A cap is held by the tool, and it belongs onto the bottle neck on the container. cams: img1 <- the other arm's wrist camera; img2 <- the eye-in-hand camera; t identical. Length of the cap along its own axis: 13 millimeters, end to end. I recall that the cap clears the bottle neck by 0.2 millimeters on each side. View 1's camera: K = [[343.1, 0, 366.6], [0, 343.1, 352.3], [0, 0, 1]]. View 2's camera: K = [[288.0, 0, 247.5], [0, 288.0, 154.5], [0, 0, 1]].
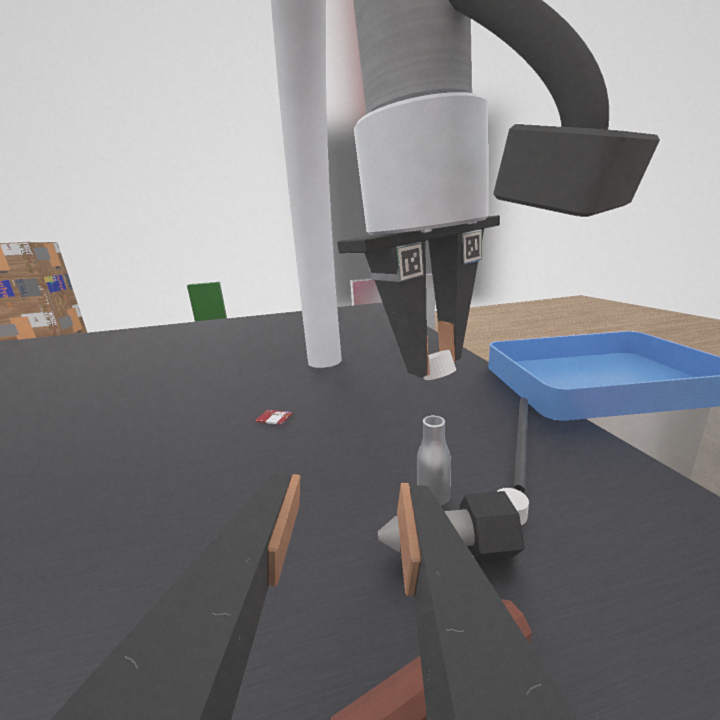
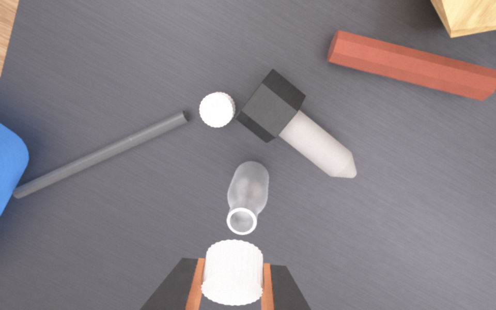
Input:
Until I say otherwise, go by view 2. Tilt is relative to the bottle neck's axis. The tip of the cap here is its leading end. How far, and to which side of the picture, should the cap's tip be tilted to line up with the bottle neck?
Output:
7.0° to the right
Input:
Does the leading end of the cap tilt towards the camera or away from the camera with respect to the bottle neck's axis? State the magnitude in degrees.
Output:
towards, 20.7 degrees
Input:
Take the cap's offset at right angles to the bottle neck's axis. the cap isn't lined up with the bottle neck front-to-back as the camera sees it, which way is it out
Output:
forward, toward the camera
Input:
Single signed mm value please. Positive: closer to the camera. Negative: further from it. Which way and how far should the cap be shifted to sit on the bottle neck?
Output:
-6.3
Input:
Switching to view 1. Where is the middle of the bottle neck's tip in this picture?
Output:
(433, 420)
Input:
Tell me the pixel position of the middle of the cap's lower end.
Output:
(440, 374)
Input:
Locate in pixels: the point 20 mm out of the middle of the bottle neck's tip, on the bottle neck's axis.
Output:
(433, 393)
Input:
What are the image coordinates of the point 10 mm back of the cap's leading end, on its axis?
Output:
(434, 359)
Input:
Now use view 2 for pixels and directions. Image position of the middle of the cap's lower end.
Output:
(234, 256)
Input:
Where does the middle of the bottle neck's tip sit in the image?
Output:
(241, 221)
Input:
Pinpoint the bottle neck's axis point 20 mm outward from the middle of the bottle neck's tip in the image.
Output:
(236, 245)
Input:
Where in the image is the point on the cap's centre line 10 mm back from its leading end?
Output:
(232, 283)
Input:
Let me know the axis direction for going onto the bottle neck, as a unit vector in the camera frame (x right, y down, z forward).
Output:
[0.09, -0.28, 0.96]
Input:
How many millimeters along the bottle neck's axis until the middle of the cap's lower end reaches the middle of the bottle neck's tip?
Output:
36.0 mm
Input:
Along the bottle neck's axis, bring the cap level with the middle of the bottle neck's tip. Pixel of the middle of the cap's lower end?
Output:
(244, 210)
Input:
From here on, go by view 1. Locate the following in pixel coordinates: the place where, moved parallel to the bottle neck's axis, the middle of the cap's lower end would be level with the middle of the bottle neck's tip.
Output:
(439, 424)
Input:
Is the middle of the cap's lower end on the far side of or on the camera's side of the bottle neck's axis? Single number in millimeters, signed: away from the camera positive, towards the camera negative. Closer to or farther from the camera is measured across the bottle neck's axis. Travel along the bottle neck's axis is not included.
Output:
-5.1
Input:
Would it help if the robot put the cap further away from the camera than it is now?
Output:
Yes
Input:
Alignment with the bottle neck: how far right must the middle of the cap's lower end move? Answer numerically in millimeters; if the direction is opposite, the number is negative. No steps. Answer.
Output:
-3.8
